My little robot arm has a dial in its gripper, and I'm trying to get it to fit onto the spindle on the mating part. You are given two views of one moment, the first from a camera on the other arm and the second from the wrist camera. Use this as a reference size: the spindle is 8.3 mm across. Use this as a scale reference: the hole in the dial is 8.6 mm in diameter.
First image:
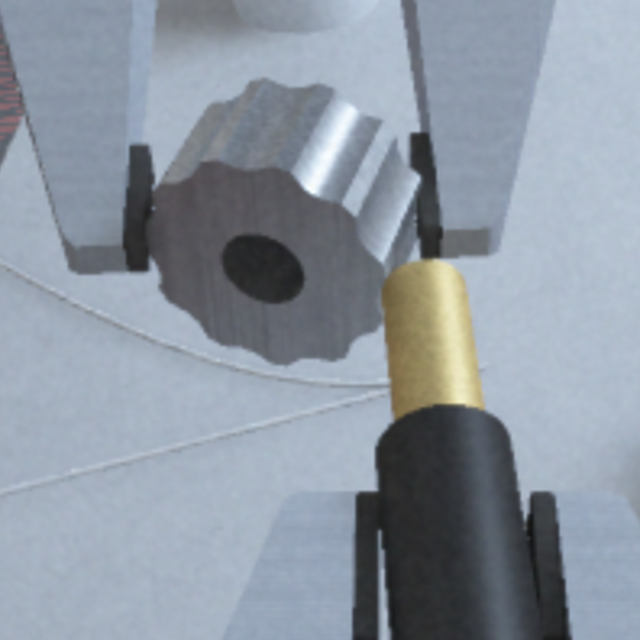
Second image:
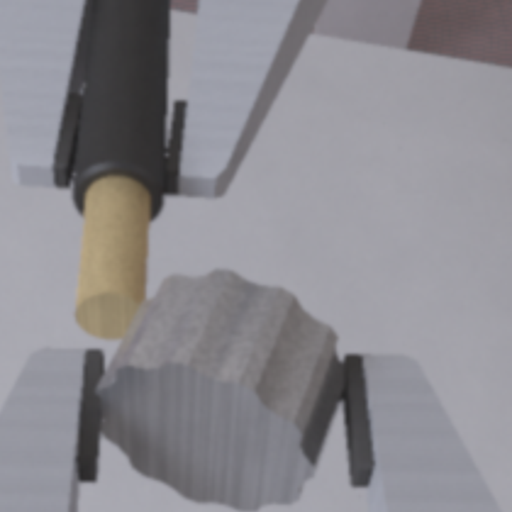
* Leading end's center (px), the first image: (262, 269)
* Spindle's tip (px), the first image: (423, 292)
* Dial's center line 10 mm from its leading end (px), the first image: (295, 208)
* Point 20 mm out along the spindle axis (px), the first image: (408, 165)
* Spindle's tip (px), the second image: (110, 317)
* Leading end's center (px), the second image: (241, 350)
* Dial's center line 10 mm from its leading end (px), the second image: (212, 415)
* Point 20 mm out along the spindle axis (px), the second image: (100, 457)
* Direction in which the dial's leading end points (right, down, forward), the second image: [0.34, -0.74, 0.57]
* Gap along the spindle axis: 4.6 mm
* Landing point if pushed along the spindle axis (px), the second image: (241, 320)
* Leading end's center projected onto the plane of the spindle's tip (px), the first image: (263, 301)
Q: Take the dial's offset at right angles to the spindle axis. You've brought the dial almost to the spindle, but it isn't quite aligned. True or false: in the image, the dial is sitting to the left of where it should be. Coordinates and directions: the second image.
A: False
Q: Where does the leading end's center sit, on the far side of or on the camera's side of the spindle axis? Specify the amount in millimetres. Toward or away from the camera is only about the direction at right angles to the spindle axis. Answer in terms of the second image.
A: 0.0 mm
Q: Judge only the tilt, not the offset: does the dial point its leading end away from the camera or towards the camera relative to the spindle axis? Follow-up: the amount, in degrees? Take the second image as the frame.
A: Towards, 1°
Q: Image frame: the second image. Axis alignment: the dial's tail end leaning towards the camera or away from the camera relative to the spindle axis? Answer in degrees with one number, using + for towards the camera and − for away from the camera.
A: -1
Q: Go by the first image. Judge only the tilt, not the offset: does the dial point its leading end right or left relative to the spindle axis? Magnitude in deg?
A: Left, 20°
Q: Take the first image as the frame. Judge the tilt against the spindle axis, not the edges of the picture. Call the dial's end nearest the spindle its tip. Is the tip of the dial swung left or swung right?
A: It's swung left.
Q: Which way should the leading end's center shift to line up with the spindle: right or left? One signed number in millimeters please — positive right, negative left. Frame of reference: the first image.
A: 15.4
